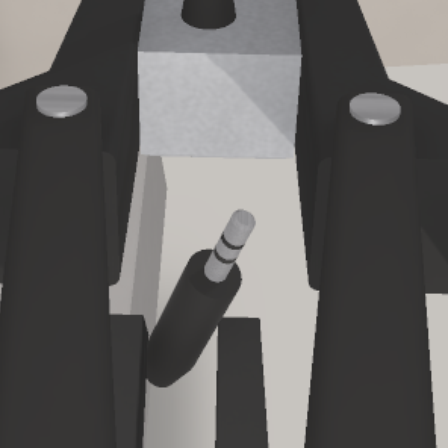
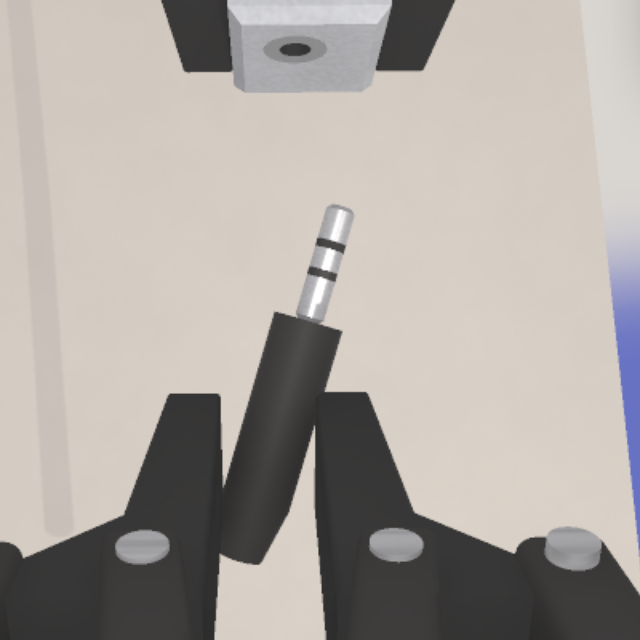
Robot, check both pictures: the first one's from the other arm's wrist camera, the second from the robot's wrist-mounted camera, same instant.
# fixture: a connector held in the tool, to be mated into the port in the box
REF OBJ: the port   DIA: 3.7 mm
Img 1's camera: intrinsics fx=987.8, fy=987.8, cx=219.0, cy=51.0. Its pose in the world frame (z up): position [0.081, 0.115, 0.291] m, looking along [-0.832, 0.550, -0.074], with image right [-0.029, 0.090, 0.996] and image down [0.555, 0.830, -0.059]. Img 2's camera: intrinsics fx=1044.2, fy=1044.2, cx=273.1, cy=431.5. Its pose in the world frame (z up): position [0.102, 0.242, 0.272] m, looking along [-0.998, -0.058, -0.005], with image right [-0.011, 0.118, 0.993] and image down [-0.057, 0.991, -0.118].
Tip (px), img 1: (244, 217)
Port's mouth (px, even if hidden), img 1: (206, 123)
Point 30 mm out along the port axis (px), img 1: (204, 290)
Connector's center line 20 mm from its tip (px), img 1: (202, 295)
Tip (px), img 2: (341, 207)
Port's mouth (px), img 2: (295, 49)
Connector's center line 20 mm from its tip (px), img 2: (294, 369)
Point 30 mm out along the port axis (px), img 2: (297, 303)
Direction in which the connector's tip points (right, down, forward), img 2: [0.28, -0.96, -0.10]
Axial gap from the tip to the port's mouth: 18.1 mm
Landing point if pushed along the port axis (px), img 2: (339, 57)
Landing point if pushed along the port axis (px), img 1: (249, 112)
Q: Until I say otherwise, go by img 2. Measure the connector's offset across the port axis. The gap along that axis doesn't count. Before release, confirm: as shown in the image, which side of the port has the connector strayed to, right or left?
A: Right
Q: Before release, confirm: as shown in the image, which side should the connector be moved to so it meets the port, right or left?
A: Left
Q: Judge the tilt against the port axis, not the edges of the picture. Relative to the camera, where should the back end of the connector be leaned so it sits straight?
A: Toward the camera
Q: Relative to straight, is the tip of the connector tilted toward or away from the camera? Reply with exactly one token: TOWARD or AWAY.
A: TOWARD
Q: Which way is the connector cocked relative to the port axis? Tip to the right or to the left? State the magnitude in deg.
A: 17 degrees right
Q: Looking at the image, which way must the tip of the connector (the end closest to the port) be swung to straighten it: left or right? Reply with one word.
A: left
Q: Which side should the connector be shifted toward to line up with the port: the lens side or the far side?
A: the lens side
